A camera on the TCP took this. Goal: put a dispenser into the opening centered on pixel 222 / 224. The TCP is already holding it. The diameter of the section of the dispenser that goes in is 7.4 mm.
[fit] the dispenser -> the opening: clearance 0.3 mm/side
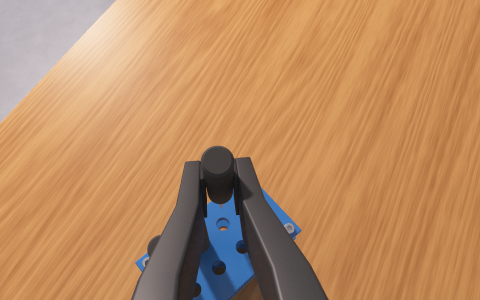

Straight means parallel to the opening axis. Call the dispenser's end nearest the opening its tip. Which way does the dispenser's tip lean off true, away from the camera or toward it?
Away

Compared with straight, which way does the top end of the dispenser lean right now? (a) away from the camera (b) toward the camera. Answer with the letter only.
b

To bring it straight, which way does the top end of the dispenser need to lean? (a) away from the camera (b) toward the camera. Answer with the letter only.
a

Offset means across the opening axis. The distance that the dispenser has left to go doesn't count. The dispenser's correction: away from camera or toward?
Toward the camera.
